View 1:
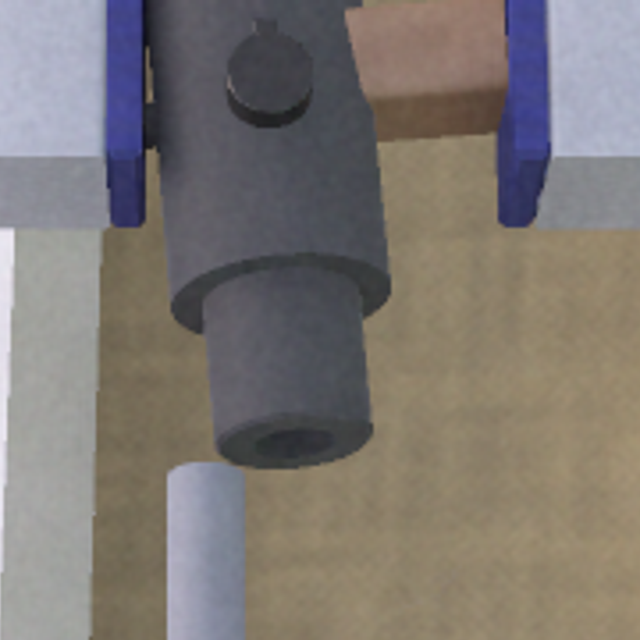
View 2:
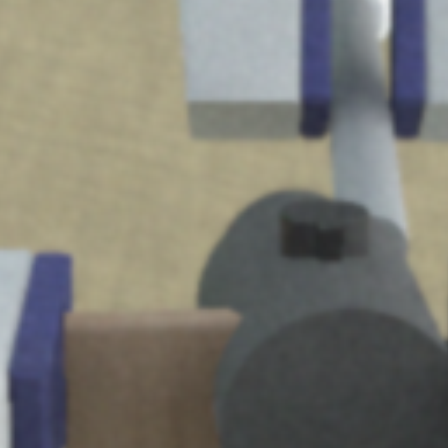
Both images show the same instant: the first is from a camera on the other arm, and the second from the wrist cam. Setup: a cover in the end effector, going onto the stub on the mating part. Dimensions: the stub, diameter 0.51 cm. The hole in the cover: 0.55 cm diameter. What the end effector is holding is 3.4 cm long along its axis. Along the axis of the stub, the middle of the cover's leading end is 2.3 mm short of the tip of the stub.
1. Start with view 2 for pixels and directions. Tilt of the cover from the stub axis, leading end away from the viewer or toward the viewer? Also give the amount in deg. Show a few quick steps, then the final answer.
Leading end at (292,259)
30 mm back along its center line: (338,404)
If it were straight, that would be at (296,439)
The difference has a component of 30.2 px toward the viewer
At about 15.37 px/mm, that's 30.2 / 15.37 = 2.0 mm
Its tail end leans asin(2.0 / 30) = 4° that way, so its leading end points away from the viewer
So: away, 4 degrees
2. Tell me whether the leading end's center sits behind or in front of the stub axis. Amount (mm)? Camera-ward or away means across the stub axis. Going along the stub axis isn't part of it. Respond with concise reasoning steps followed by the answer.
View 2: leading end at (292,259), stub at (373,249)
View 1: leading end at (294,443), stub at (206,477)
Let g be the gap along the axis, d the offset away from view 2's camera, and s the offset to the right in view 2
s ≈ -5.7 mm
In view 2 it looks 0.1 mm out along the axis: 0.35 g + 0.93 d + 0.04 s = 0.1
In view 1 it looks 2.2 mm out along the axis: 0.92 g - 0.39 d + 0.03 s = 2.2
Solving: g = 2.4 mm, d = -0.5 mm
So: in front, 0.5 mm
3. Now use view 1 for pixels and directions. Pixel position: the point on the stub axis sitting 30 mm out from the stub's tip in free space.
(206,66)
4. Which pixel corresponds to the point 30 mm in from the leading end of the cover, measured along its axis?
(255,19)
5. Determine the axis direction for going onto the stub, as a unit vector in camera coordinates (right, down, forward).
[0.00, 0.97, -0.25]
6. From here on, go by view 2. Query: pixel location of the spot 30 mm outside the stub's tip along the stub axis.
(391,425)
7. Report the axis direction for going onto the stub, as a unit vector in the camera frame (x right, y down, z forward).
[-0.01, -0.38, 0.92]
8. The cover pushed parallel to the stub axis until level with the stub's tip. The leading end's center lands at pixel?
(292,247)
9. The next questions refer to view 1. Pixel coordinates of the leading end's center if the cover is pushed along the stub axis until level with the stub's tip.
(294,477)
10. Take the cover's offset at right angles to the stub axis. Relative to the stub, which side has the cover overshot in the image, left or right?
Right
